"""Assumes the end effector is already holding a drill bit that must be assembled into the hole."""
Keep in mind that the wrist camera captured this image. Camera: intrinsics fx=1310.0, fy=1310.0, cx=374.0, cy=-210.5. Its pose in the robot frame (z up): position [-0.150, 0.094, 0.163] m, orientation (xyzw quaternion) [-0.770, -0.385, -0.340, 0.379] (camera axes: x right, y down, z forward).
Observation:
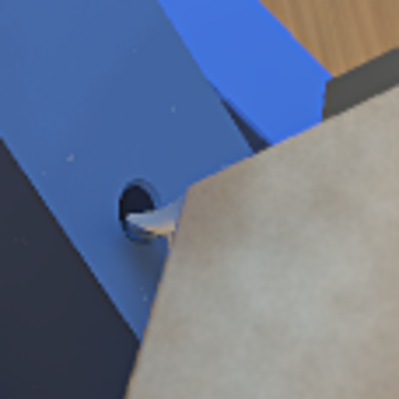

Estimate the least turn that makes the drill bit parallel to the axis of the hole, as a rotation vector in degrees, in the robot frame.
[3, 1, 0]
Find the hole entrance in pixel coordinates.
(141, 211)
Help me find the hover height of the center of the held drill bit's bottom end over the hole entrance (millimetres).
2.1
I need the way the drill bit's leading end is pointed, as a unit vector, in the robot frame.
[0.02, -0.05, -1.00]
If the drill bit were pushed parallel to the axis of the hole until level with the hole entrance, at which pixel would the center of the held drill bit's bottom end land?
(132, 228)
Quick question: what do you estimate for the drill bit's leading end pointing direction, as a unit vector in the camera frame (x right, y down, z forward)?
[-0.82, 0.36, 0.44]
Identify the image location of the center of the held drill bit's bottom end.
(144, 226)
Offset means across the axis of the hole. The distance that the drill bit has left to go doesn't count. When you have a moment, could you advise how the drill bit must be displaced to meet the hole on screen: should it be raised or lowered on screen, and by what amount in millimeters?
Raised, 1.8 mm
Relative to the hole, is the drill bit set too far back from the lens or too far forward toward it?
Too far forward toward the lens, 2.0 mm.
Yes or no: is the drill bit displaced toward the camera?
Yes
